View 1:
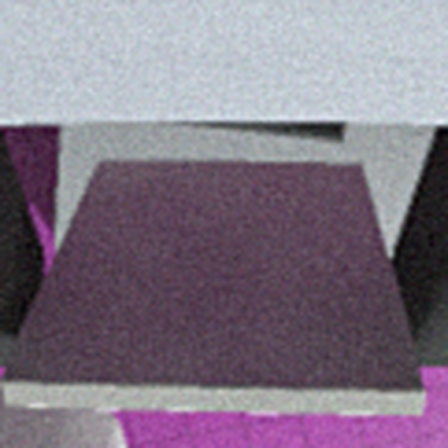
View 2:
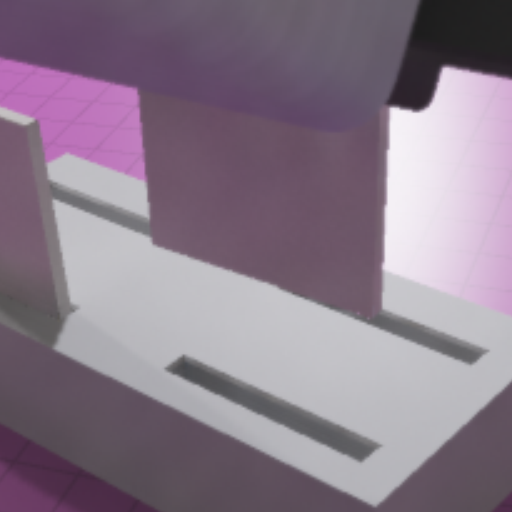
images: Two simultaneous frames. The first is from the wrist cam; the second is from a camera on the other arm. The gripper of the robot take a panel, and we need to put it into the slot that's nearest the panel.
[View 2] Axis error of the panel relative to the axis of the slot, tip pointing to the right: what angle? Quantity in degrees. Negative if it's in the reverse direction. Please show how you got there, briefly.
Tip at (262, 276)
20 mm back along its center line: (258, 145)
If it were straight, that would be at (254, 144)
The difference has a component of 4.3 px to the right
At about 7.79 px/mm, that's 4.3 / 7.79 = 0.6 mm
Its back end leans asin(0.6 / 20) = 2° that way, so its tip points to the left
Answer: -2
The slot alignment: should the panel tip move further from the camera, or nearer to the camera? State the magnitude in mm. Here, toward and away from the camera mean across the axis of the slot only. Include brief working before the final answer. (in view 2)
View 2: tip at (262, 276), slot at (267, 405)
View 1: tip at (230, 168), slot at (226, 114)
Let g be the gap along the axis, d the offset away from view 2's camera, and s the offset to the right in view 2
s ≈ 0.4 mm
In view 2 it looks 17.9 mm out along the axis: 0.79 g + 0.61 d = 17.9
In view 1 it looks 7.5 mm out along the axis: 0.29 g + 0.8 d + 0.52 s = 7.5
Solving: g = 21.7 mm, d = 1.3 mm
Answer: 1.3 mm nearer
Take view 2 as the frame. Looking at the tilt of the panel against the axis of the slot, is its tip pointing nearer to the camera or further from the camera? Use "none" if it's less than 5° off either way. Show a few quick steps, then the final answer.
If it were straight, the panel would be seen about 58° from end-on
It's seen about 56° from end-on
Its back end leans 58 - 56 = 2° nearer to the camera, so its tip points further from the camera
Answer: none
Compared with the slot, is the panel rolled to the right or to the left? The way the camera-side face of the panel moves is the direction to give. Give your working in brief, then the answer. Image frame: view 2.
Across its tip, its midline runs from (157, 241) to (377, 314)
Matched to the slot, that would run from (167, 234) to (368, 322)
So it's rolled about 7° to the right
Answer: Right
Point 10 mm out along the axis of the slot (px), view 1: (226, 134)
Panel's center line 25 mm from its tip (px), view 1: (223, 244)
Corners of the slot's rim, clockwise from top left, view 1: (110, 91), (343, 118), (340, 140), (108, 113)
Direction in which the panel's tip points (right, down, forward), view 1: [0.04, -0.54, 0.84]
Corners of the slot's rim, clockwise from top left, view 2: (168, 368), (184, 357), (377, 446), (361, 459)
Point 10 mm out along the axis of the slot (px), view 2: (264, 350)
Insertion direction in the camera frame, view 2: [0.06, 0.78, 0.63]
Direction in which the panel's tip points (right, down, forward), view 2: [0.03, 0.76, 0.65]
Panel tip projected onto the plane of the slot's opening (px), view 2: (270, 400)
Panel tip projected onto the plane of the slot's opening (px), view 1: (228, 121)
